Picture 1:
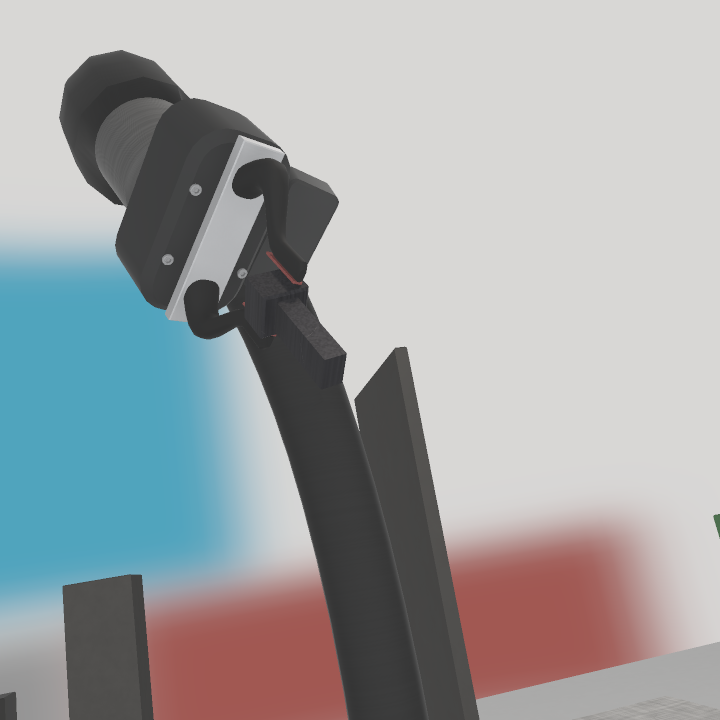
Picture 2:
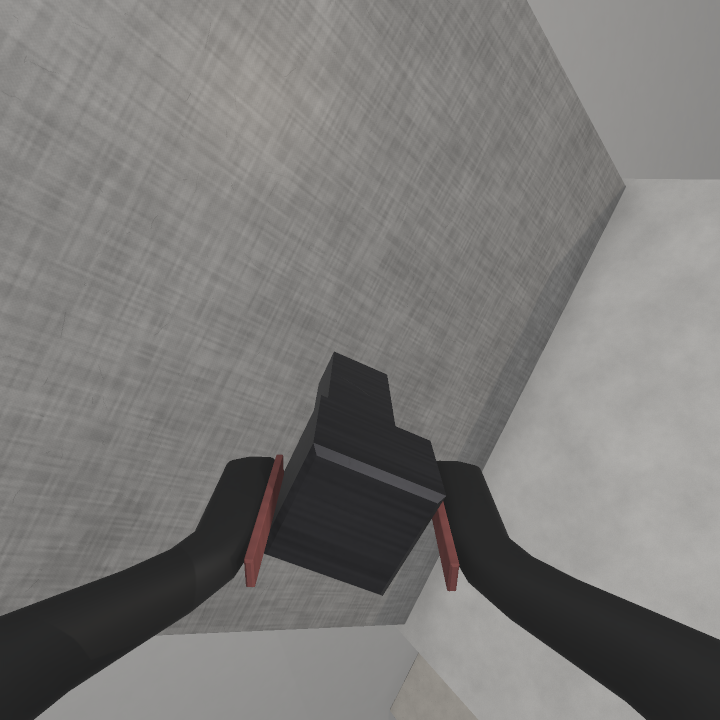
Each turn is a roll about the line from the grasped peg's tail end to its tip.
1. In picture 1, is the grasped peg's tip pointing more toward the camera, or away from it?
toward

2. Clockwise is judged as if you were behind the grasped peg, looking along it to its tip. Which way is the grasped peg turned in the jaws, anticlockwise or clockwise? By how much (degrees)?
clockwise, 24 degrees

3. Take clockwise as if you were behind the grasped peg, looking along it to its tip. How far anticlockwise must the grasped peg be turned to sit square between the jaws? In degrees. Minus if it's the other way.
24

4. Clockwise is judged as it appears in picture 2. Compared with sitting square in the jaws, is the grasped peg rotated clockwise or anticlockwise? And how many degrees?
clockwise, 24 degrees
